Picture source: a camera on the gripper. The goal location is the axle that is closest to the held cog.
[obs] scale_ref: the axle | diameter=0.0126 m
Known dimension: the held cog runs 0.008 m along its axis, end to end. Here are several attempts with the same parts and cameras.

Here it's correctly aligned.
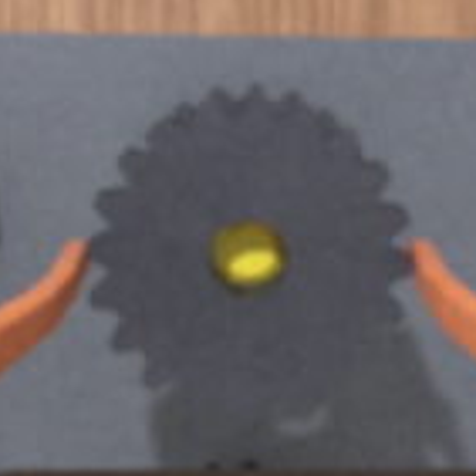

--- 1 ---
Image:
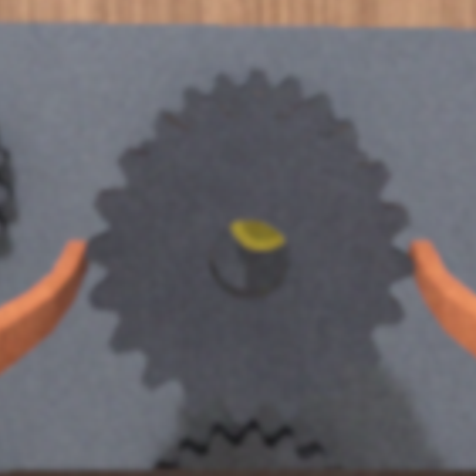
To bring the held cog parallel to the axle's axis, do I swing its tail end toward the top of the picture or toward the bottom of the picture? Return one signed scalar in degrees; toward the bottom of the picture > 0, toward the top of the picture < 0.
0

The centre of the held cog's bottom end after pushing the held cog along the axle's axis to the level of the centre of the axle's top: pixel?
(244,232)
